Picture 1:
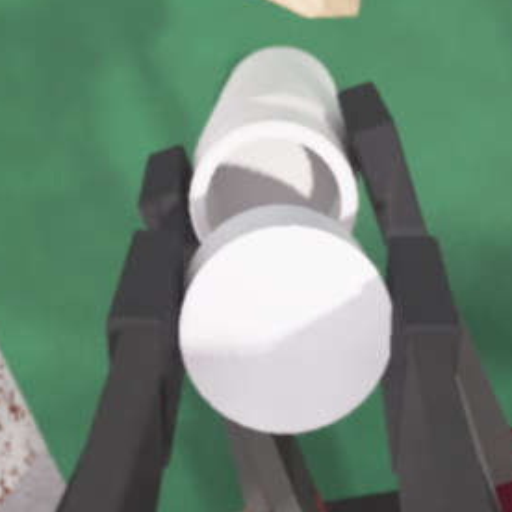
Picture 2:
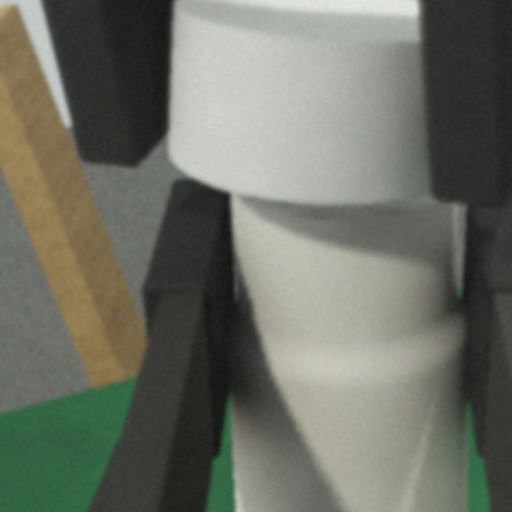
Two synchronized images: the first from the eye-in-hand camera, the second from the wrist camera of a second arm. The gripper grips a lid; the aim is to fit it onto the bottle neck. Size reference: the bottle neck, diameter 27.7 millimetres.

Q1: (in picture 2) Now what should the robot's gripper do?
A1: Swing the lid's back end 6° left and 2° towards the camera, pivoting on its leading end. Move the lid 3.7 mm right and 13.4 mm away from the camera. Then slide it straight on.
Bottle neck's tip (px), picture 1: [273, 204]
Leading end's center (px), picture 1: [279, 299]
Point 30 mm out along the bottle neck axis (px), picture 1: [269, 262]
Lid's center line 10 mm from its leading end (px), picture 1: [284, 318]
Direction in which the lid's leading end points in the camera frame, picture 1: [-0.06, -0.17, 0.98]
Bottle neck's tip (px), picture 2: [344, 172]
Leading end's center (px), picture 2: [312, 157]
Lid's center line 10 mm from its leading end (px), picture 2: [319, 68]
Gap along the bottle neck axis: 6.7 mm
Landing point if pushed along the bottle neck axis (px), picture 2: [314, 215]
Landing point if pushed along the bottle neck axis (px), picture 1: [280, 284]

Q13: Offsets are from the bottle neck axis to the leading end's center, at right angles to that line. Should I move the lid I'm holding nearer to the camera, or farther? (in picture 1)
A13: I should move it nearer.

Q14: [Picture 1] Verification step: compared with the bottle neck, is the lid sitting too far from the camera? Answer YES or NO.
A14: YES
